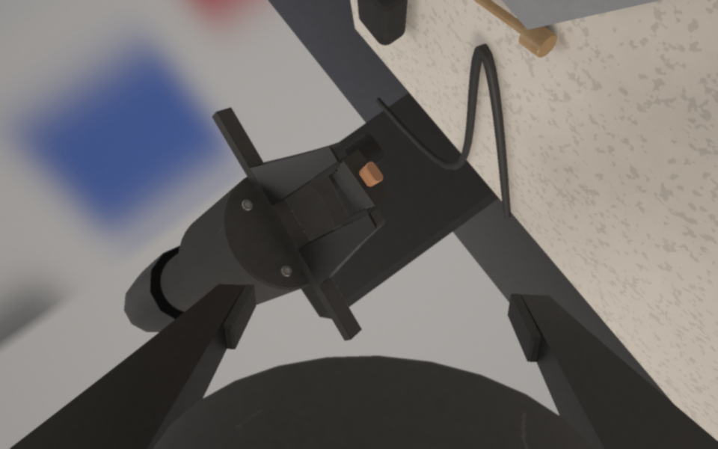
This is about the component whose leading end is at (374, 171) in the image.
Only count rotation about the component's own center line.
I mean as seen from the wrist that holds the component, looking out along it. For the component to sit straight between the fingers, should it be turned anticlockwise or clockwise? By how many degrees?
anticlockwise, 5°
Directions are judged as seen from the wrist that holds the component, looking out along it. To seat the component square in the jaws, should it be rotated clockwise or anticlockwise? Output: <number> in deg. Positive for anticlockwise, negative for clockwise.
5
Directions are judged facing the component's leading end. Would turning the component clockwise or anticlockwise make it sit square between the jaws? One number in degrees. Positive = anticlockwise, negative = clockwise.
-5
